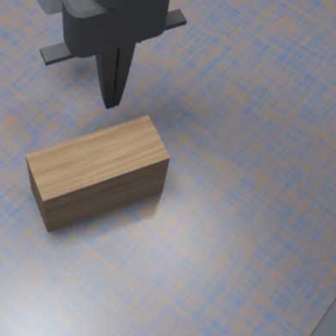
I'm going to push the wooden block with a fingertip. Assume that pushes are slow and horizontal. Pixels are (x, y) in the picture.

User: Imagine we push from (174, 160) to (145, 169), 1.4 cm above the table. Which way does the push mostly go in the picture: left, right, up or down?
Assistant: left

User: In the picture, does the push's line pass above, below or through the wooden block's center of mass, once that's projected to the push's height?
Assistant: Through it

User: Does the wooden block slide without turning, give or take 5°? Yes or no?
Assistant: Yes
